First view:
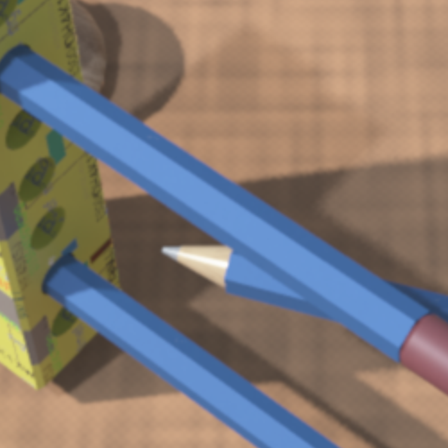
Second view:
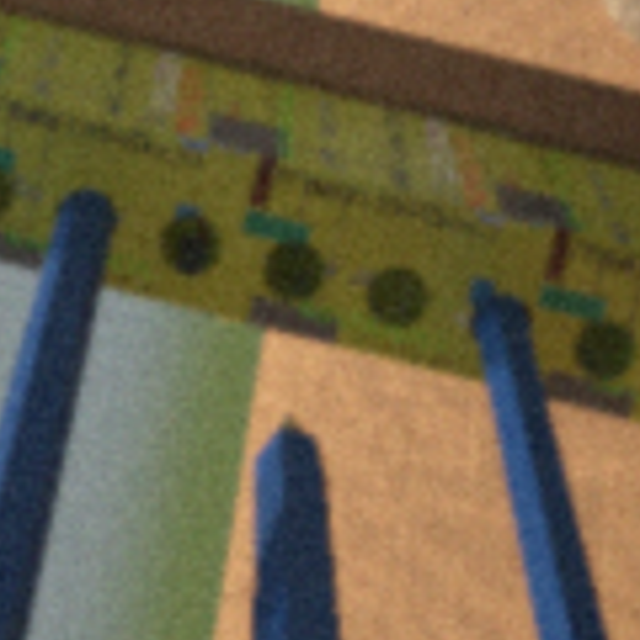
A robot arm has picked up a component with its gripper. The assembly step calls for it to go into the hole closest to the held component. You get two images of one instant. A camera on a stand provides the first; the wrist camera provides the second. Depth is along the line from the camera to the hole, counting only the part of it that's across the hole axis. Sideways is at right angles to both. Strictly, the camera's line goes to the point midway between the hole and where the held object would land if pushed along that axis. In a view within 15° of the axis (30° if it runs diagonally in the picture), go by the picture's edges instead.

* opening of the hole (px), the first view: (37, 179)
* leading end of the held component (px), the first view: (163, 249)
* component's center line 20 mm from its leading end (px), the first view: (259, 274)
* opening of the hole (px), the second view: (293, 271)
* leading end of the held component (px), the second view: (288, 416)
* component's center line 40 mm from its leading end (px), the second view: (295, 587)
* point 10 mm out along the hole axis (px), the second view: (294, 316)
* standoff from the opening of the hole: 32.1 mm
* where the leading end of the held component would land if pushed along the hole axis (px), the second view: (288, 255)
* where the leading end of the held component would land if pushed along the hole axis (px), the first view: (44, 167)

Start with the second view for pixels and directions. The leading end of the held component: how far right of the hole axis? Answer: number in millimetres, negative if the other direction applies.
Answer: -0.8

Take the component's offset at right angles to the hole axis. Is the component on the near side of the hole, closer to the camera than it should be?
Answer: Yes

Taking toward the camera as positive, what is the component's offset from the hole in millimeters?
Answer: 2.7 mm

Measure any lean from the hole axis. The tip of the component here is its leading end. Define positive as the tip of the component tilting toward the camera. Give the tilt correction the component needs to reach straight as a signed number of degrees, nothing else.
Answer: 19

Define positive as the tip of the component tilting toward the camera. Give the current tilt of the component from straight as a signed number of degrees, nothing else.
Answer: -19
